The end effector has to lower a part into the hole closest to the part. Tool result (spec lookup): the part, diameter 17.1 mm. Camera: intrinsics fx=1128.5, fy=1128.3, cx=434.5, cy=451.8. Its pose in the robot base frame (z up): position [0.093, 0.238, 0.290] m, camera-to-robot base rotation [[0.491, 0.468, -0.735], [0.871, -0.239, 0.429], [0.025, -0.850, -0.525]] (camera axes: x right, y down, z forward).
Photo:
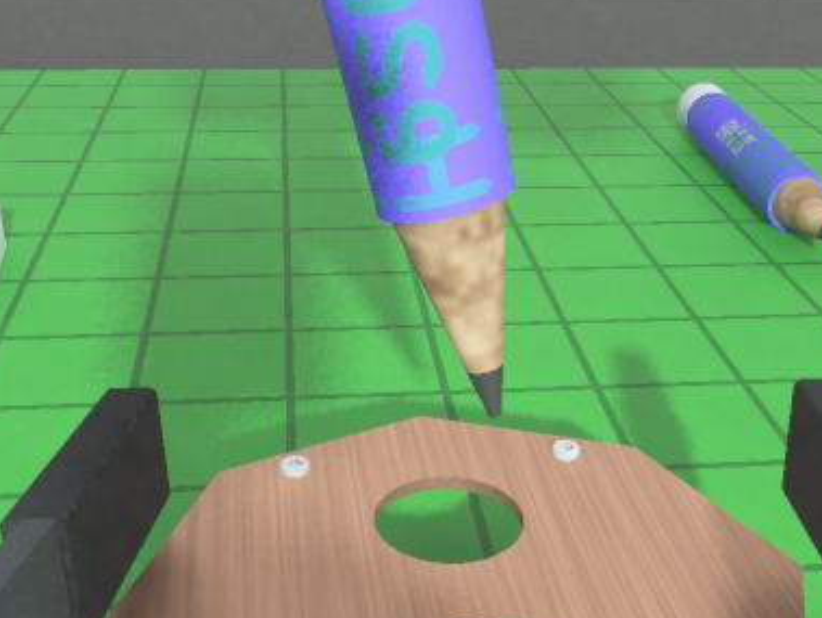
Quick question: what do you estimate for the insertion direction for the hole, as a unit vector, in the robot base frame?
[0.00, 0.00, -1.00]
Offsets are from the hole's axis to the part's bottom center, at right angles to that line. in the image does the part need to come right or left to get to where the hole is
left
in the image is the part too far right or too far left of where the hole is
too far right
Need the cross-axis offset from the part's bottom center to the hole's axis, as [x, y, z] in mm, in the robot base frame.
[-3.2, -4.7, 0.0]
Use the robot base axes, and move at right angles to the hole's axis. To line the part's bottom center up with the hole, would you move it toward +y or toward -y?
-y
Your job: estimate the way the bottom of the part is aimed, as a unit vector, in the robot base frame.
[0.16, 0.19, -0.97]
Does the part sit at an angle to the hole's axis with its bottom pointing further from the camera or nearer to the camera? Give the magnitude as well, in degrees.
2° nearer
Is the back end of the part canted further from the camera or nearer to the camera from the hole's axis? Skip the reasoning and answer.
Further
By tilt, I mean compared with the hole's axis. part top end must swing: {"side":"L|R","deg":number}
{"side":"R","deg":14}
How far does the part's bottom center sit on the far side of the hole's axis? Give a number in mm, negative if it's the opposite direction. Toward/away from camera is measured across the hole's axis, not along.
0
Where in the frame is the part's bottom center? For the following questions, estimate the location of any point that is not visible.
(495,414)
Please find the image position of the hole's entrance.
(448,517)
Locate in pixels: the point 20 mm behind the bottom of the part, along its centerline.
(463,274)
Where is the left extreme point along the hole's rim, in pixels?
(374,514)
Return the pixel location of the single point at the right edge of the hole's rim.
(524,521)
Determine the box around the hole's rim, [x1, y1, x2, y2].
[373, 477, 523, 563]
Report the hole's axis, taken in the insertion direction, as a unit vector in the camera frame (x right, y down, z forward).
[-0.03, 0.85, 0.53]
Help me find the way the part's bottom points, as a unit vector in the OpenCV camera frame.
[0.22, 0.85, 0.47]
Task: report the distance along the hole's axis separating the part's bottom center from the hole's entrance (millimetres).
17
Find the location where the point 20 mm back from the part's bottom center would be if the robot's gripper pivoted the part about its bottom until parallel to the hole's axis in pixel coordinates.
(504,274)
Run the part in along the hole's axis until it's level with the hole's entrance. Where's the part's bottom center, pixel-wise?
(488,520)
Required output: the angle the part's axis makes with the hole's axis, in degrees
15
